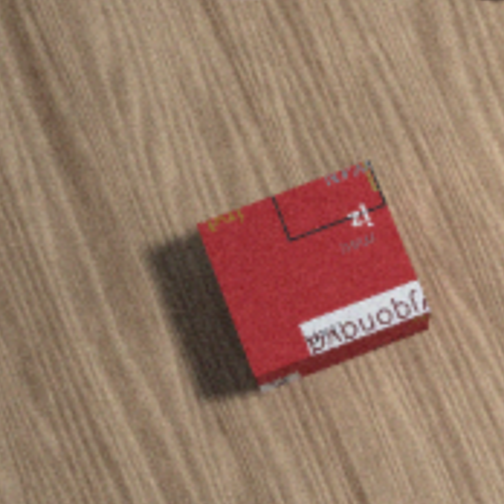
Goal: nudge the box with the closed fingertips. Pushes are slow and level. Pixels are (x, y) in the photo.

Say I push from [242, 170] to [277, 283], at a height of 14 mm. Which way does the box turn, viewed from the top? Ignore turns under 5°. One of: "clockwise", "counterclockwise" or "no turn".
counterclockwise
